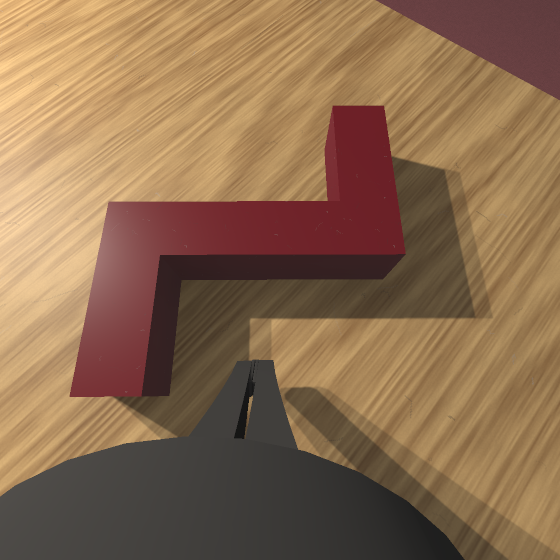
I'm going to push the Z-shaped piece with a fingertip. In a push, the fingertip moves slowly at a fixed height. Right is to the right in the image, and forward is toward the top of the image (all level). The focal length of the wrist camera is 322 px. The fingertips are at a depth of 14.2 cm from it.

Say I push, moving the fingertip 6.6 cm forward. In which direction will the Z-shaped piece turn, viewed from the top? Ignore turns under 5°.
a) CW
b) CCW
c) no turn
c

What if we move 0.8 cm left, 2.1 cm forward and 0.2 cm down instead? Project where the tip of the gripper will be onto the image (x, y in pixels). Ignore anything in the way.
(240, 319)

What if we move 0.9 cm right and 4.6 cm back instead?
(276, 485)

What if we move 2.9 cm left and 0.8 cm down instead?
(193, 367)

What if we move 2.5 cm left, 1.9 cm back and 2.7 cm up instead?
(176, 418)

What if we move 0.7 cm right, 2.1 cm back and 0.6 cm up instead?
(270, 417)

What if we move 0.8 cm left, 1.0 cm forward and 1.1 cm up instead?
(235, 338)
